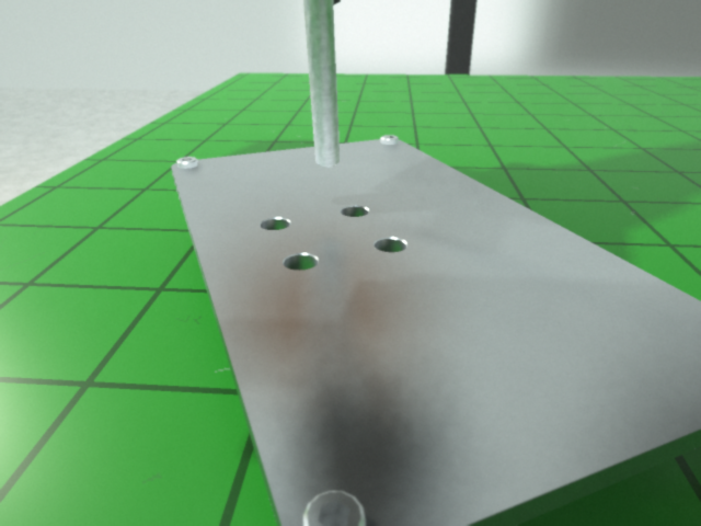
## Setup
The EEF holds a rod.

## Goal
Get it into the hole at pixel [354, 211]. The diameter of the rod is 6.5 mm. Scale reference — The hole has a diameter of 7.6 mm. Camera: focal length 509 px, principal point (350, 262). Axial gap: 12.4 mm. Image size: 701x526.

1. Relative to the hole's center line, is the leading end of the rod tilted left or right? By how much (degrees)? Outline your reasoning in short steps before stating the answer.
Leading end at (327, 162)
30 mm back along its center line: (321, 48)
If it were straight, that would be at (324, 41)
The difference has a component of 3.1 px left
At about 4.26 px/mm, that's 3.1 / 4.26 = 0.7 mm
Its top leans asin(0.7 / 30) = 1° that way, so its leading end points right
Answer: right, 1°

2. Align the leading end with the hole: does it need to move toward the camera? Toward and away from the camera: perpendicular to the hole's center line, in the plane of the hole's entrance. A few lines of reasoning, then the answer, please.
Leading end at (327, 162), hole at (354, 211)
Gap along the axis ≈ 12.4 mm
Pushed straight in, it lands at (328, 205)
Its miss has a component of 5.4 px away from the camera
Scale that way ≈ 1.38 px/mm
Offset = 5.4 / 1.38 = 3.9 mm
Answer: yes

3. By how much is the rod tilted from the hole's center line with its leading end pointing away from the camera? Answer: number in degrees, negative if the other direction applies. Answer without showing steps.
14
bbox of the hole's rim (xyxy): [340, 205, 368, 216]
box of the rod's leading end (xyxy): [318, 158, 336, 167]
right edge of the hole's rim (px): (368, 210)
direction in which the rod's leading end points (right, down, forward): [0.02, 0.74, 0.67]
